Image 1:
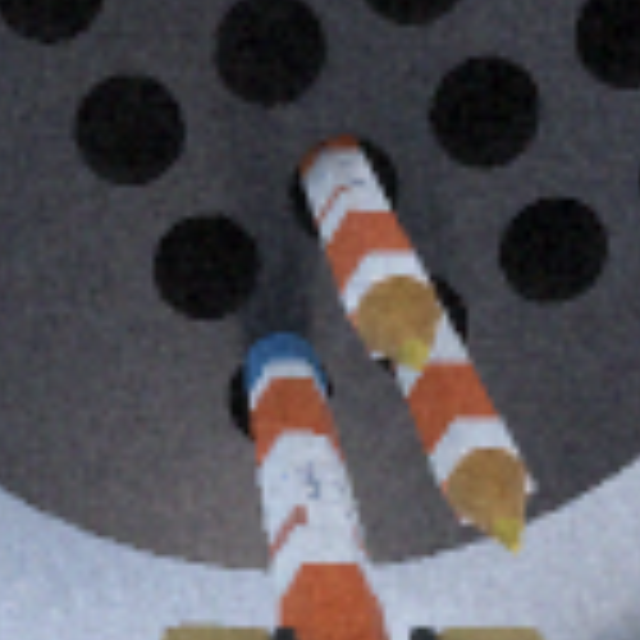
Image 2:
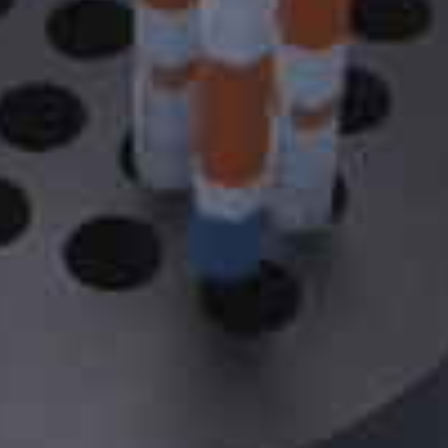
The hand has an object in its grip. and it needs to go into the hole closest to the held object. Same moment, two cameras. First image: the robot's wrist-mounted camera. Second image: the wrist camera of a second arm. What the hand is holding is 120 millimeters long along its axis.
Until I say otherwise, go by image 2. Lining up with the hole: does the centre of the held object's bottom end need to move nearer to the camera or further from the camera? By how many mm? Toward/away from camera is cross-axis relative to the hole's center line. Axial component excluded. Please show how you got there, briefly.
Image 2: leading end at (226, 258), hole at (249, 295)
Image 1: leading end at (282, 367), hole at (279, 398)
Let g be the gap along the axis, d the offset away from image 2's camera, and s the offset to the right in image 2
s ≈ -3.2 mm
In image 2 it looks 4.5 mm out along the axis: 0.63 g + 0.77 d + 0.01 s = 4.5
In image 1 it looks -3.6 mm out along the axis: 0.29 g - 0.56 d + 0.77 s = -3.6
Solving: g = 2.9 mm, d = 3.5 mm
Answer: Nearer, 3.5 mm
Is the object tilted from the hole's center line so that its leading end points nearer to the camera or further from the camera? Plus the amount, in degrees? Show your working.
If it were straight, the object would be seen about 40° from end-on
It's seen about 40° from end-on
Its rear end leans 40 - 40 = 0°
Answer: 0 degrees
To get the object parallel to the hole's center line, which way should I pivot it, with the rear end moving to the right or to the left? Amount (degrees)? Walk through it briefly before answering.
Leading end at (226, 258)
30 mm back along its center line: (234, 91)
If it were straight, that would be at (234, 91)
The difference has a component of 0.0 px to the left
At about 8.6 px/mm, that's 0.0 / 8.6 = 0.0 mm
Its rear end leans asin(0.0 / 30) = 0° that way
Answer: 0 degrees
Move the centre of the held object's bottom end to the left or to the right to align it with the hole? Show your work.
Leading end at (226, 258), hole at (249, 295)
Gap along the axis ≈ 2.9 mm
Pushed straight in, it lands at (225, 272)
Its miss has a component of 25.5 px to the left
Scale that way ≈ 7.92 px/mm
Offset = 25.5 / 7.92 = 3.2 mm
Answer: Right
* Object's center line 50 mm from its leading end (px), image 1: (309, 507)
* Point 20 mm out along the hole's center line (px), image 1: (289, 448)
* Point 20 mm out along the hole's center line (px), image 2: (256, 189)
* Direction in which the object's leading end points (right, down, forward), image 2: [0.02, 0.66, 0.75]
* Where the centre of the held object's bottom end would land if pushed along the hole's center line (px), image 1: (280, 360)
